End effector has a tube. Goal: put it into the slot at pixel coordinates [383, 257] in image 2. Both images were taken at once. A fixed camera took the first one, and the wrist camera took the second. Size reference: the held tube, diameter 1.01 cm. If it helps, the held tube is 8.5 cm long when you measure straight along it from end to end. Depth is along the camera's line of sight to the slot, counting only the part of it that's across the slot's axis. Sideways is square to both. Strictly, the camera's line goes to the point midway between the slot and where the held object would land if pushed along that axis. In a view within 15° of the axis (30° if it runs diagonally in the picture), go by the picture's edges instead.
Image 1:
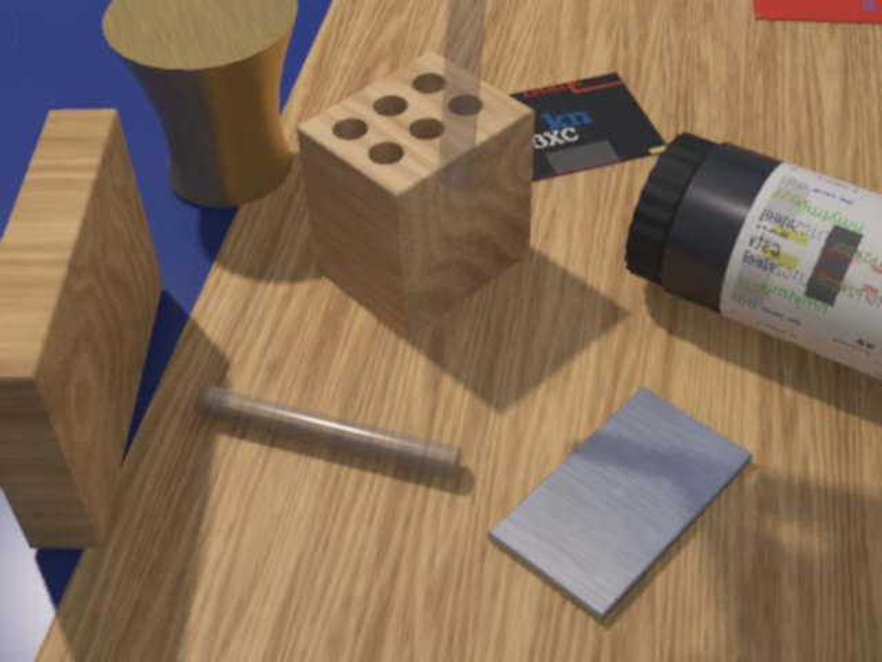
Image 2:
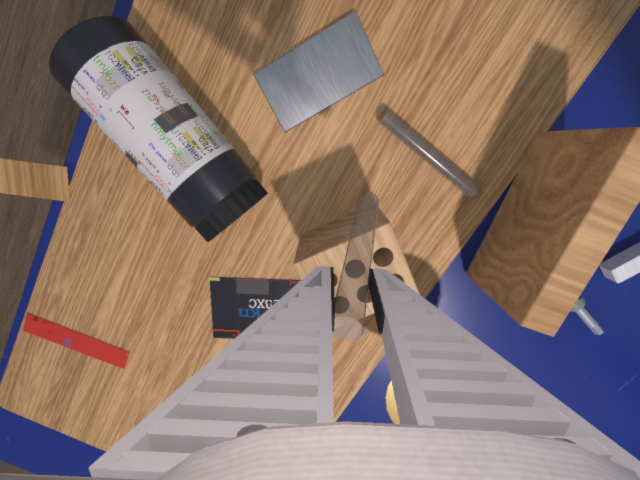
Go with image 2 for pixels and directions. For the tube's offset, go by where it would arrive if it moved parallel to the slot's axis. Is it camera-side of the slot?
Yes.
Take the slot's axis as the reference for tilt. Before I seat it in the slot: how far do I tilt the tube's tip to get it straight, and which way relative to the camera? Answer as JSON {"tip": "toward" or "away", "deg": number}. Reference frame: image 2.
{"tip": "away", "deg": 9}
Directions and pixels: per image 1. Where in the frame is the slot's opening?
(386, 153)
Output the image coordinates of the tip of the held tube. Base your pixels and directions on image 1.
(455, 183)
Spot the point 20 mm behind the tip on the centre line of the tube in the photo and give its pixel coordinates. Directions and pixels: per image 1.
(459, 115)
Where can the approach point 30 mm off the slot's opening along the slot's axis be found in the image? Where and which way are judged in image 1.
(380, 71)
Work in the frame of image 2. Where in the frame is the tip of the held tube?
(368, 200)
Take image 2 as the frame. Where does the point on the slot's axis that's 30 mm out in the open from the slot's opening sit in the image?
(393, 278)
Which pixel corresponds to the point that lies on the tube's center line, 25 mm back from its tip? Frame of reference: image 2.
(364, 225)
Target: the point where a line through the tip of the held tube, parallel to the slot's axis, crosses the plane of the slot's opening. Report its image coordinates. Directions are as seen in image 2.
(366, 197)
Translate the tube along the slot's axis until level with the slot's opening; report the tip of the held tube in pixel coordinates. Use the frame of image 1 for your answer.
(455, 213)
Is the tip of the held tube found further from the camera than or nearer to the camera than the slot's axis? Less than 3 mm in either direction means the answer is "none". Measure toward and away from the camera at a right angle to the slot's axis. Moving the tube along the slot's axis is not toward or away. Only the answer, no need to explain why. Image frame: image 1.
nearer
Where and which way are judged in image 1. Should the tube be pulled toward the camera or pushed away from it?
pushed
